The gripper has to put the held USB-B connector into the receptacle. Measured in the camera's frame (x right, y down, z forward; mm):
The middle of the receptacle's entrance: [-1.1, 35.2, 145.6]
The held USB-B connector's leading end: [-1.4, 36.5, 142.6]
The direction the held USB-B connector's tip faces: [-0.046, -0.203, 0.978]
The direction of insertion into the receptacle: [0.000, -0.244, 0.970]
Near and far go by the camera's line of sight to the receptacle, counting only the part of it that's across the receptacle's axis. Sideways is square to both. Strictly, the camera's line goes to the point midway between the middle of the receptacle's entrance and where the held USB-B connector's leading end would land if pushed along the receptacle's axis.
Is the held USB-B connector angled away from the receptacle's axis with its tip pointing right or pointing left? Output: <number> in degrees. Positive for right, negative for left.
-3

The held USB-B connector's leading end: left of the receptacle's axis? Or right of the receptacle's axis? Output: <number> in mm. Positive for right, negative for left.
-0.3

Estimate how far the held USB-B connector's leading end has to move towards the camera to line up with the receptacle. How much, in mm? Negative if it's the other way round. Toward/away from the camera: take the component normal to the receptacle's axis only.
0.5

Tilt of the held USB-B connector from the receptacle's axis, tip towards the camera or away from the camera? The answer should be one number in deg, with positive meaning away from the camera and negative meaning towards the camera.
2
